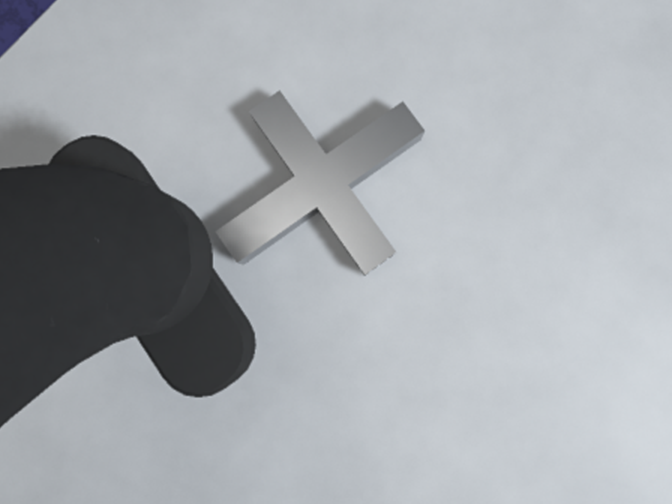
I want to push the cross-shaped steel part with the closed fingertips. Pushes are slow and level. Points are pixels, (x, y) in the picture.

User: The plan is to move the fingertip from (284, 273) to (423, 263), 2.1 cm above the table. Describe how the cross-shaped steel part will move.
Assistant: It slides, and turns counterclockwise by about 20° (seen from above).
